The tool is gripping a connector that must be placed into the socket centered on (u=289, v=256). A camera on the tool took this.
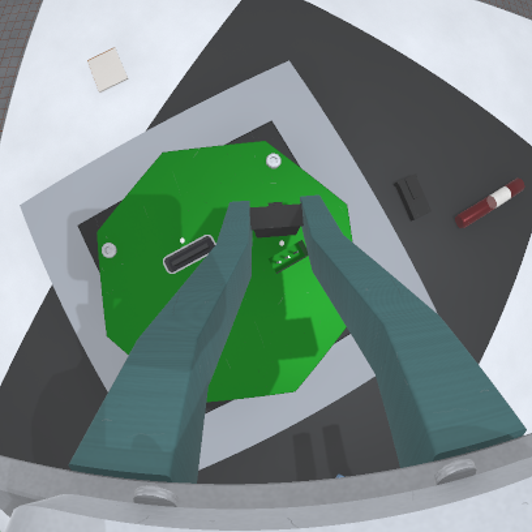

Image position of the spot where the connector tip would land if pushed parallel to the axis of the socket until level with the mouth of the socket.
[274, 229]

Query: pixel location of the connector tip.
[275, 228]

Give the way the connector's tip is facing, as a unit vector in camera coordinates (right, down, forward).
[0.10, 0.18, 0.98]

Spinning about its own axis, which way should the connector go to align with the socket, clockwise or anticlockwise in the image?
It should go anticlockwise.

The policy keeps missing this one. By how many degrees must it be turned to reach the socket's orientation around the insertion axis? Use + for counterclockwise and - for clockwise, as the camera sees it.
25°

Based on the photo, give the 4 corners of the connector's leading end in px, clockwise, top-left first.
[255, 221], [294, 218], [296, 235], [256, 238]

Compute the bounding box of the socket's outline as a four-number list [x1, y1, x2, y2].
[268, 239, 310, 274]

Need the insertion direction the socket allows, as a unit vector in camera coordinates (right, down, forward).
[0.00, 0.16, 0.99]

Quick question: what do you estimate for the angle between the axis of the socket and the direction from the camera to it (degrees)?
9

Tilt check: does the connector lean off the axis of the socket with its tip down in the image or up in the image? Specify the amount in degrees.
1° down

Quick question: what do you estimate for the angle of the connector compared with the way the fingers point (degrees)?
33

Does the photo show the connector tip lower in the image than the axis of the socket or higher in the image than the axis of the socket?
Higher

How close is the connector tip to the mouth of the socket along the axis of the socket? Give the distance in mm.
Can't tell exactly when looking along the axis: roughly 0 to 13 mm. A side view would settle it.

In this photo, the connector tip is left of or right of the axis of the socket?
Left

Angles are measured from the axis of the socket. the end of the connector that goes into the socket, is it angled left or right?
right

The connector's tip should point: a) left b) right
a

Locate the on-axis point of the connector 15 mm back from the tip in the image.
[276, 222]

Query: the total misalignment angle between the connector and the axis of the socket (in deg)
6
